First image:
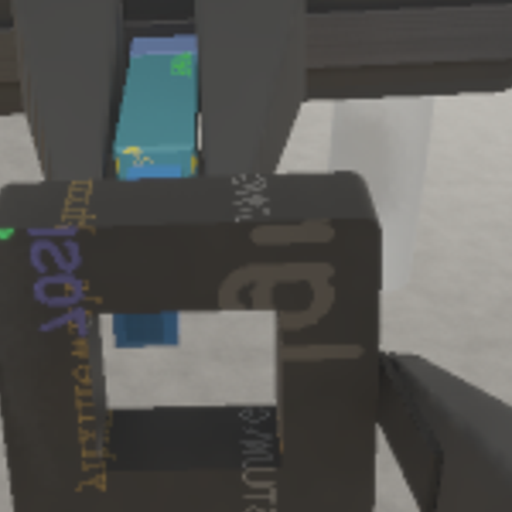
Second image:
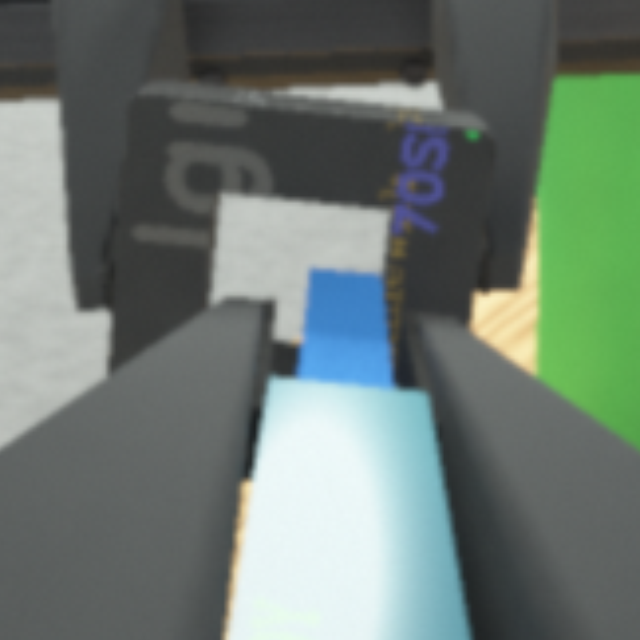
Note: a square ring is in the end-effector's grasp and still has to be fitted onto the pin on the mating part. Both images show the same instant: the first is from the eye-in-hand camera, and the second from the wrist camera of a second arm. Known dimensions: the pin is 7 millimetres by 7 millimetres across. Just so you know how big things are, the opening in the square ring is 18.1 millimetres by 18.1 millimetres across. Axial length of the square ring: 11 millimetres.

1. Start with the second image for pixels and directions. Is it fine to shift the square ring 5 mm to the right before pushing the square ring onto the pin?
Yes. It's already straight, so go ahead.
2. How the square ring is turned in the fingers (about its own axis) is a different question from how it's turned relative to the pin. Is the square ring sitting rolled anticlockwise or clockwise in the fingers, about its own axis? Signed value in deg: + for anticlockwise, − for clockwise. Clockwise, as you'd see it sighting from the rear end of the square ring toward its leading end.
8.7
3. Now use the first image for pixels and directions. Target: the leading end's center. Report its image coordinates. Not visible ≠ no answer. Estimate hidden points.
(187, 334)
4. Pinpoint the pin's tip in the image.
(144, 326)
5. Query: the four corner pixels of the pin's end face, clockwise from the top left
(123, 310), (162, 309), (164, 342), (126, 343)
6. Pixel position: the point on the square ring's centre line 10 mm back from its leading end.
(186, 390)
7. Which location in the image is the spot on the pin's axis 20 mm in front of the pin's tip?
(133, 446)
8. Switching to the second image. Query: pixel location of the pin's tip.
(341, 300)
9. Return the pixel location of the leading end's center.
(295, 290)
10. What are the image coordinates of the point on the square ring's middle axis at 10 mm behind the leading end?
(299, 263)
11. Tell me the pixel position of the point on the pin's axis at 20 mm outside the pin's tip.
(341, 247)
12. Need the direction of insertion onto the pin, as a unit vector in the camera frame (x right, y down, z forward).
[0.02, 0.18, -0.98]
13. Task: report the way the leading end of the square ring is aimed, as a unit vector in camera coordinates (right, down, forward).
[0.02, 0.18, -0.98]
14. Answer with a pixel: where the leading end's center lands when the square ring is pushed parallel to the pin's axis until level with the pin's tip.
(294, 295)
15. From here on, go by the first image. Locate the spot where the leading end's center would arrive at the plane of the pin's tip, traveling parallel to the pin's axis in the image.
(187, 325)
